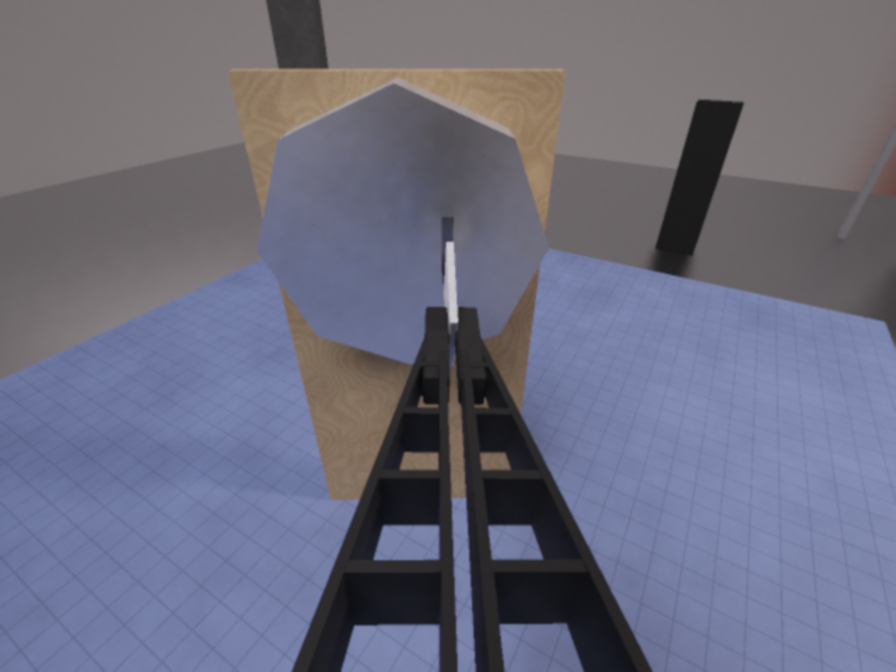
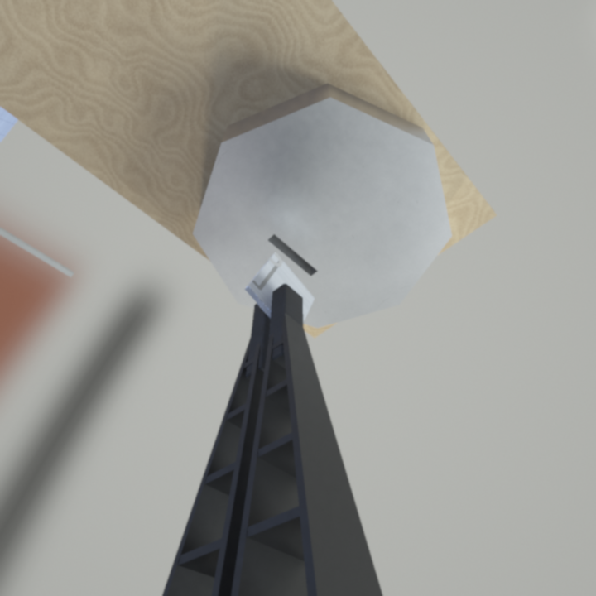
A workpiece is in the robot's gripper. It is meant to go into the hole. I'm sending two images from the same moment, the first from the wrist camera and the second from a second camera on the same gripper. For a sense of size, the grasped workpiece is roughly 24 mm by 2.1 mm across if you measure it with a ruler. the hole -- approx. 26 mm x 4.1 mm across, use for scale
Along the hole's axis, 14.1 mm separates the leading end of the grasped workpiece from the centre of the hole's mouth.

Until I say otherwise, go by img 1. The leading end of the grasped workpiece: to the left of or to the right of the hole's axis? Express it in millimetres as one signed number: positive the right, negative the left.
0.0

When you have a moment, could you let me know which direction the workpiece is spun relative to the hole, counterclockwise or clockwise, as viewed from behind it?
Clockwise

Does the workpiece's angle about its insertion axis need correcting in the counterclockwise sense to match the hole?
Yes.

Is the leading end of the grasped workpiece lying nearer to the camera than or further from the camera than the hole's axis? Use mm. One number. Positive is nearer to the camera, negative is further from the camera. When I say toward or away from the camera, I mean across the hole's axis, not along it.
0.3

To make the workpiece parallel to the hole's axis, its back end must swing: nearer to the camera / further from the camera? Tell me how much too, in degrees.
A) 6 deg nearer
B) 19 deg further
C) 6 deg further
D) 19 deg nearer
D

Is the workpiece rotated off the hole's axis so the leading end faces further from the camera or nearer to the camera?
Nearer

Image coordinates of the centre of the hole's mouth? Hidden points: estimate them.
(447, 251)

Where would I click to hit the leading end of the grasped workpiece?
(448, 268)

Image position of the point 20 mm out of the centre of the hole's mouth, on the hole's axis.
(448, 277)

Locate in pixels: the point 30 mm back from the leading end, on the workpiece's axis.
(451, 341)

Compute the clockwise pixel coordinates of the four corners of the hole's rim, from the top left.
(441, 217), (453, 216), (452, 283), (442, 283)

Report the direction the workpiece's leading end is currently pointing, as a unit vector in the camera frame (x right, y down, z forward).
[-0.03, -0.81, 0.59]

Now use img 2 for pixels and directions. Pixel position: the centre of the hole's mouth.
(293, 255)

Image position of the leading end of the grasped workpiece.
(293, 276)

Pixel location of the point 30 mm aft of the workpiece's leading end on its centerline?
(271, 312)

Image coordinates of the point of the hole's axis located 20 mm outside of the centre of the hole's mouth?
(293, 285)

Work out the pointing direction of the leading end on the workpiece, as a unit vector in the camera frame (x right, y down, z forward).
[0.24, -0.43, 0.87]

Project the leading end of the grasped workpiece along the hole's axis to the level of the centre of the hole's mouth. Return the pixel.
(293, 256)

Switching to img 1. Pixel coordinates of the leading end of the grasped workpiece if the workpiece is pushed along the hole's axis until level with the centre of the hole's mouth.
(447, 251)

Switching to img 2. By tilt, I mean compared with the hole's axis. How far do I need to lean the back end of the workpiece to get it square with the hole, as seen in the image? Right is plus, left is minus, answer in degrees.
14°
